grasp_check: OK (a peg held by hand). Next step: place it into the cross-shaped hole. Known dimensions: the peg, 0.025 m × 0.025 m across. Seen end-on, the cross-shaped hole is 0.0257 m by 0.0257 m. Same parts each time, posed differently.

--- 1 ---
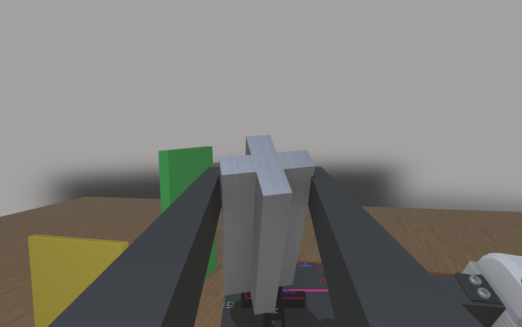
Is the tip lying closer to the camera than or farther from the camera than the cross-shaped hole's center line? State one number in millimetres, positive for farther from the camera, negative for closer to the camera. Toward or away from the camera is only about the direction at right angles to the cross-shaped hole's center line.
-0.9

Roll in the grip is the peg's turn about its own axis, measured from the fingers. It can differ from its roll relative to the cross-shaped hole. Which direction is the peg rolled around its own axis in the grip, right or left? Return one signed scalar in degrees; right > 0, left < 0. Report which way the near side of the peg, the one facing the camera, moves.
+12

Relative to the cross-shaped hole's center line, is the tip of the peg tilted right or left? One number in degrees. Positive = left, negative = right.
+3

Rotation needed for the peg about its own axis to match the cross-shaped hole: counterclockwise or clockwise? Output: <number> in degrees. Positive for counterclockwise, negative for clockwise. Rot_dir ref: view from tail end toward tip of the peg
-12
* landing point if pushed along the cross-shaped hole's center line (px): (258, 301)

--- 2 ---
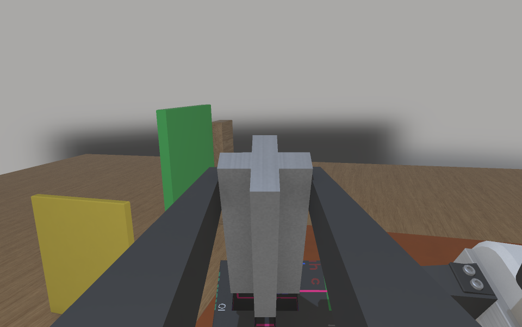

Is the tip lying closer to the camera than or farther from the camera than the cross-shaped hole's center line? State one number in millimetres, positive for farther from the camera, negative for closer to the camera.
0.0

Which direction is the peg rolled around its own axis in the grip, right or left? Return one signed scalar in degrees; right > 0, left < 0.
0

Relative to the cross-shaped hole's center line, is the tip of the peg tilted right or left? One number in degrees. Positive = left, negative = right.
0

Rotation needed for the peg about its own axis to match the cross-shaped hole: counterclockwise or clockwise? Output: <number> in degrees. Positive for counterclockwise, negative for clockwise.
0
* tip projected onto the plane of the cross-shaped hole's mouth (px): (265, 301)

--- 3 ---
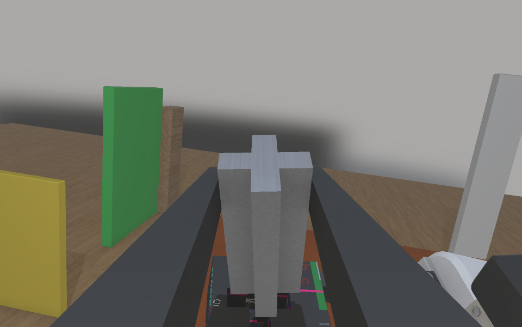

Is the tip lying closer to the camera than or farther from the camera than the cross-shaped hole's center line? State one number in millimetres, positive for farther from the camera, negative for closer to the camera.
-1.9

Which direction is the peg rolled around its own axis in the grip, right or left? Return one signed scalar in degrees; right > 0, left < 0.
+1

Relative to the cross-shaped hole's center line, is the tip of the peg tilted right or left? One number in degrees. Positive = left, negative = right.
-10

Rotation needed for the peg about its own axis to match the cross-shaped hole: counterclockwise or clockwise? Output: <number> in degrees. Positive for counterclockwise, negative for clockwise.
+3
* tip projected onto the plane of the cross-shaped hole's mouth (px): (259, 303)
